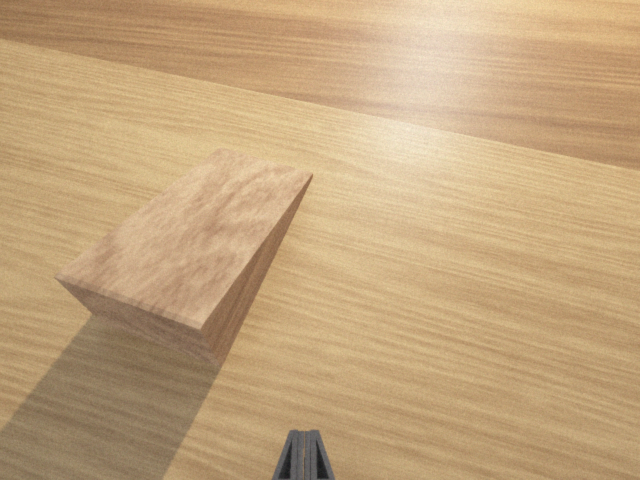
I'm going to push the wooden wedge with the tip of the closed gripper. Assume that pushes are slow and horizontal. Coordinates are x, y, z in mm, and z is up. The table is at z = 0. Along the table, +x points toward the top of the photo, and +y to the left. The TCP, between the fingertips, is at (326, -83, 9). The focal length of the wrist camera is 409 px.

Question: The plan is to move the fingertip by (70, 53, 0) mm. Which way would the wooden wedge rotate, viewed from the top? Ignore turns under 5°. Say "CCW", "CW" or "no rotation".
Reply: CW

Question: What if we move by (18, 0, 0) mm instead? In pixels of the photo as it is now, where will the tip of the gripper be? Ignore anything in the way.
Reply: (305, 386)

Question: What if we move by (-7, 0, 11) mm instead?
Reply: (303, 468)
